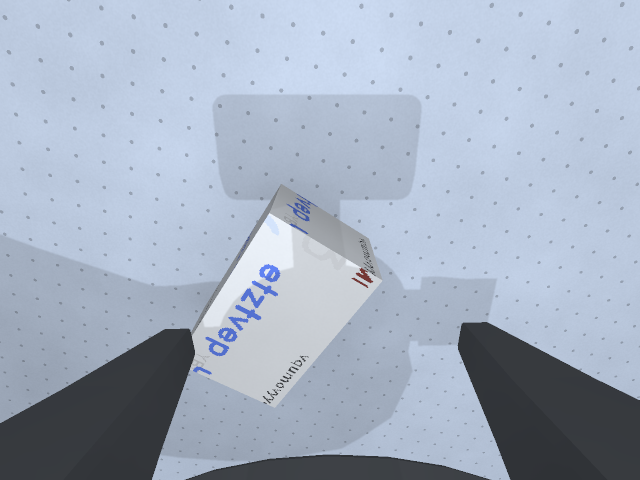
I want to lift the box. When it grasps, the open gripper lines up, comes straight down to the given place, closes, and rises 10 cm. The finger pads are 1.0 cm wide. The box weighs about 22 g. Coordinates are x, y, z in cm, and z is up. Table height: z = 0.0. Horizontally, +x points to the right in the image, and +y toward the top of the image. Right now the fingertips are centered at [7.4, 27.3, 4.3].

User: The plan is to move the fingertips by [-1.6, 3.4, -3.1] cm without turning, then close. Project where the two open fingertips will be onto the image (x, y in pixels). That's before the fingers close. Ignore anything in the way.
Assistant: [160, 198] and [392, 192]

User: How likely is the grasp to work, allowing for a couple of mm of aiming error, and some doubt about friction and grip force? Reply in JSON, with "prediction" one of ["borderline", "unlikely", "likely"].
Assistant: {"prediction": "unlikely"}

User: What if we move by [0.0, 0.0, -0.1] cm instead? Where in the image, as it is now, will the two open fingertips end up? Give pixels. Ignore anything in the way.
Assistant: [194, 337] and [457, 331]

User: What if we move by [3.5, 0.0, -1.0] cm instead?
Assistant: [312, 319] and [557, 313]
